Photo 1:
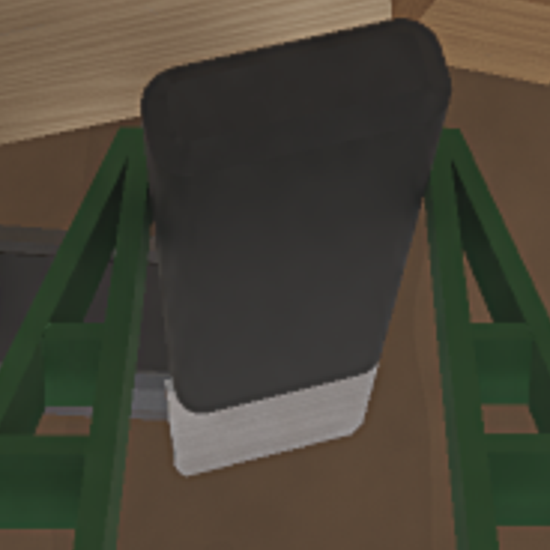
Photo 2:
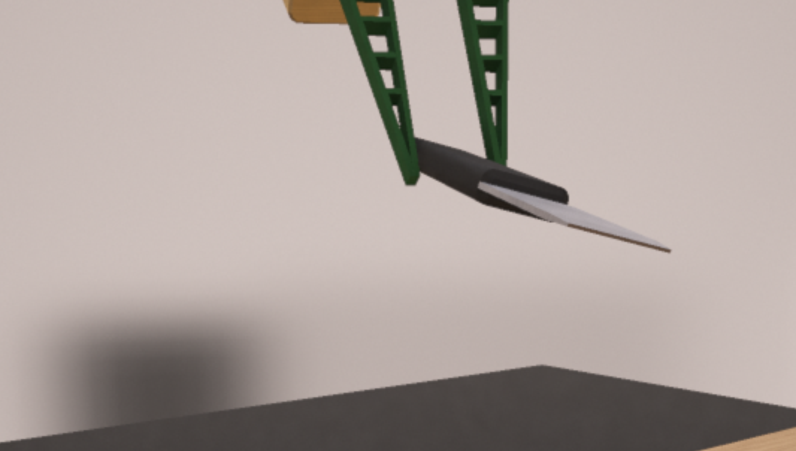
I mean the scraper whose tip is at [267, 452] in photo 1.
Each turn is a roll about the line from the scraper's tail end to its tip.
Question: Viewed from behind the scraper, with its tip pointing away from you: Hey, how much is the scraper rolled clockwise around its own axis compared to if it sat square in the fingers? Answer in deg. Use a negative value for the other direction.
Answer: -14
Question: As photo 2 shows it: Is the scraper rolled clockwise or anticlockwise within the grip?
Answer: clockwise
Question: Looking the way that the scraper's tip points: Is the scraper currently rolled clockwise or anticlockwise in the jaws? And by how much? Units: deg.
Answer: anticlockwise, 14°
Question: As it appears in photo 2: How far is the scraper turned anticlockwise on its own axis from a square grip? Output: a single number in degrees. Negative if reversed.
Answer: -14
